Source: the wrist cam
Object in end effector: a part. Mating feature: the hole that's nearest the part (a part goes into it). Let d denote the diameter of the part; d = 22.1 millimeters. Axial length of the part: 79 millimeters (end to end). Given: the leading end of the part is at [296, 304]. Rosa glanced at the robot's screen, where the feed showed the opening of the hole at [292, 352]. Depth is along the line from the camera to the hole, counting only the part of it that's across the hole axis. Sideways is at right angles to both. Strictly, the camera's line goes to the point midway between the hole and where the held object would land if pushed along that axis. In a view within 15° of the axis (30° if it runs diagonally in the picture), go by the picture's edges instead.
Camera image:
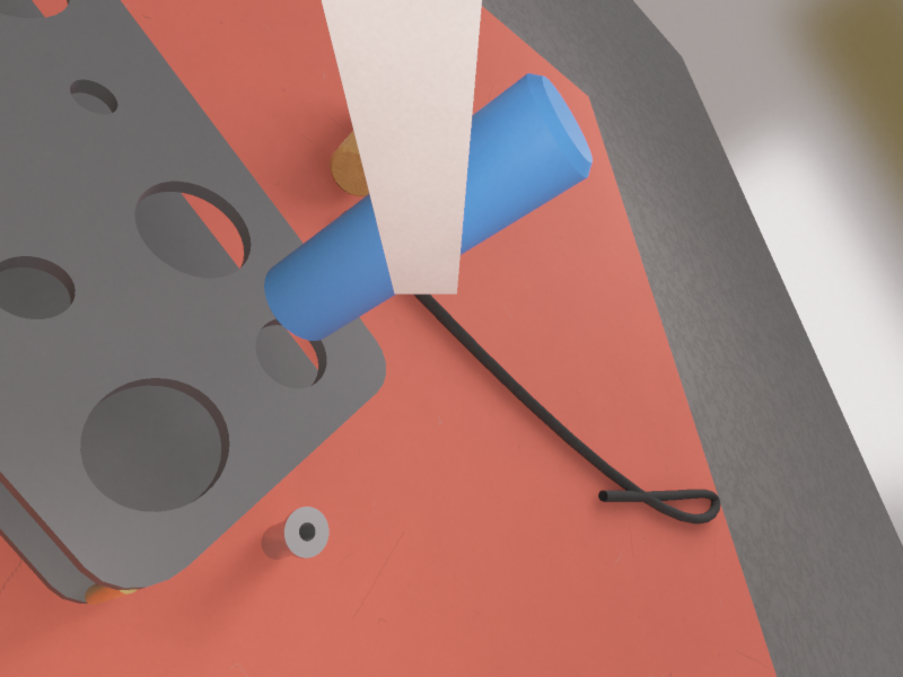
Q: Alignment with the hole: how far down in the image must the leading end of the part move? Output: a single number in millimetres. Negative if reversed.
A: +9.4
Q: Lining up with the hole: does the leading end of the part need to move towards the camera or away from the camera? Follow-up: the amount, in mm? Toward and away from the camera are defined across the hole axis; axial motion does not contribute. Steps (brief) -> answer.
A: Leading end at [296, 304], hole at [292, 352]
Gap along the axis ≈ 28.0 mm
Pushed straight in, it lands at [250, 346]
Its miss has a component of 26.8 px towards the camera
Scale that way ≈ 2.84 px/mm
Offset = 26.8 / 2.84 = 9.4 mm
Answer: 9.4 mm away
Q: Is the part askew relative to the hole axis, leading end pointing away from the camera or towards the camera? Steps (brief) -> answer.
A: Leading end at [296, 304]
50 mm back along its center line: [446, 202]
If it were straight, that would be at [416, 195]
The difference has a component of 22.8 px away from the camera
At about 2.66 px/mm, that's 22.8 / 2.66 = 8.6 mm
Its tail end leans asin(8.6 / 50) = 10° that way, so its leading end points towards the camera
Answer: towards
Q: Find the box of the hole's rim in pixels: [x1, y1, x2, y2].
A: [255, 318, 326, 388]
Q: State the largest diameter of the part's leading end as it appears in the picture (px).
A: 72
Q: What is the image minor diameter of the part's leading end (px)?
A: 46
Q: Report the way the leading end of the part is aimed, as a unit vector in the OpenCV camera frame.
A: [-0.78, 0.41, 0.48]
